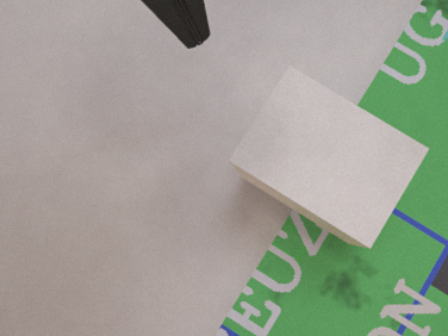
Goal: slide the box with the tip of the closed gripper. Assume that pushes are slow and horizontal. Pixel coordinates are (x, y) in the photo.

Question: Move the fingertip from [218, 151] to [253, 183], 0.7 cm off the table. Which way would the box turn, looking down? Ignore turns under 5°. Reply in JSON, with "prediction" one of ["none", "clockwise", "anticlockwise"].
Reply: {"prediction": "anticlockwise"}
